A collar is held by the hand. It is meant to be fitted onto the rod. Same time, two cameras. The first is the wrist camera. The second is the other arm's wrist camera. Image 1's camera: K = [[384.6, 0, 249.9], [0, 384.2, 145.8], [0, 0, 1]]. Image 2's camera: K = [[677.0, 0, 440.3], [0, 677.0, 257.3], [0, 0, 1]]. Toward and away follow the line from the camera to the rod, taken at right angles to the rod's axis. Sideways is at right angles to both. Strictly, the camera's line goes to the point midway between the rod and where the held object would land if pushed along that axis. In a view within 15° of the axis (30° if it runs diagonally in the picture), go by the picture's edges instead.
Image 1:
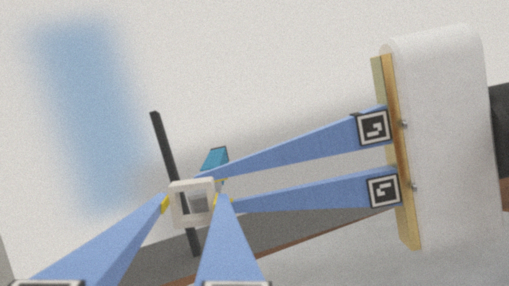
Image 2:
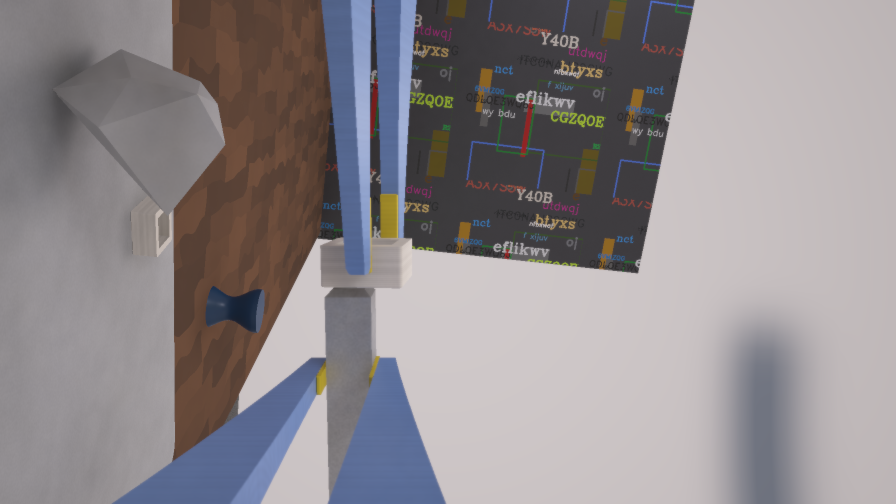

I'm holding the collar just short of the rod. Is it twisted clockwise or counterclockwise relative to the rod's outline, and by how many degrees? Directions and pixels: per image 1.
Clockwise, 5 degrees.

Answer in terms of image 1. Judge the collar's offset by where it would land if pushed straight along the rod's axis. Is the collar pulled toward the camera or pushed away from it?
pulled

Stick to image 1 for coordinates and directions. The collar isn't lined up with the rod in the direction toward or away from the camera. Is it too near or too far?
Too near

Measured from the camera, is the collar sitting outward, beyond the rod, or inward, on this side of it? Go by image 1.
Inward

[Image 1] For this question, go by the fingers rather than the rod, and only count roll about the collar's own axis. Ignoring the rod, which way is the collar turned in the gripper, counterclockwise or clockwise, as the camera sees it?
It's turned counterclockwise in the gripper.

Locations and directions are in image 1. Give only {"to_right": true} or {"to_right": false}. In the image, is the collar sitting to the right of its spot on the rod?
{"to_right": false}

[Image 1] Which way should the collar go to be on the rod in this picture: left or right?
right

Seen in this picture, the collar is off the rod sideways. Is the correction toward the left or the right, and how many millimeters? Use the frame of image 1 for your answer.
Toward the right, 4.0 mm
